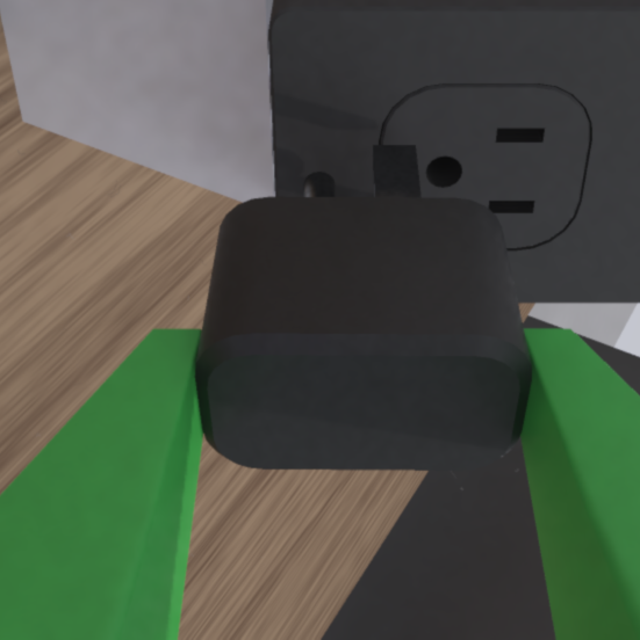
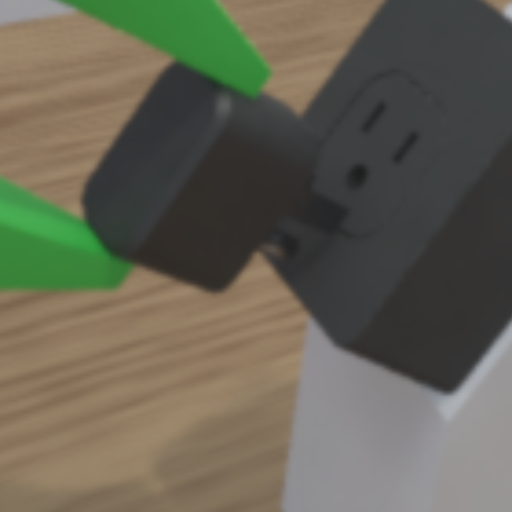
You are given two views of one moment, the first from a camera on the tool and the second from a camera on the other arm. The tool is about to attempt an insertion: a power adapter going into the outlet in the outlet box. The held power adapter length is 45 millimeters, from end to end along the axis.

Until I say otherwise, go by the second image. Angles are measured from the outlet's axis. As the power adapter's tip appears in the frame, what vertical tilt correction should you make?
Tip tilted down
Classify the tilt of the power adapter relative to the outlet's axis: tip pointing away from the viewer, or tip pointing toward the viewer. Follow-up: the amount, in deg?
5° away
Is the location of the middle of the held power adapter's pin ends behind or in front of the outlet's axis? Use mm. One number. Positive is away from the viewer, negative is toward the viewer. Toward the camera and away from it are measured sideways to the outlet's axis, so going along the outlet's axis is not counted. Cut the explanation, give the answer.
3.9
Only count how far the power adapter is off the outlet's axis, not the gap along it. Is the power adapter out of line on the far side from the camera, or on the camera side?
On the far side from the camera, 3.9 mm.
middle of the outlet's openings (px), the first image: (482, 171)
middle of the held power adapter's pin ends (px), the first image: (358, 182)
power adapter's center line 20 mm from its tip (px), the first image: (360, 269)
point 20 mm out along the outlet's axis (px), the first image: (501, 246)
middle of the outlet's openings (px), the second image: (373, 153)
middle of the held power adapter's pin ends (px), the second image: (308, 225)
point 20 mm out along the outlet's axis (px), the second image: (305, 114)
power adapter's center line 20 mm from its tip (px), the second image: (241, 194)
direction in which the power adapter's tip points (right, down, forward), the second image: [0.69, 0.35, 0.63]
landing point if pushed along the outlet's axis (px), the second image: (318, 229)
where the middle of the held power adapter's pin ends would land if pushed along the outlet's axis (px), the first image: (358, 173)
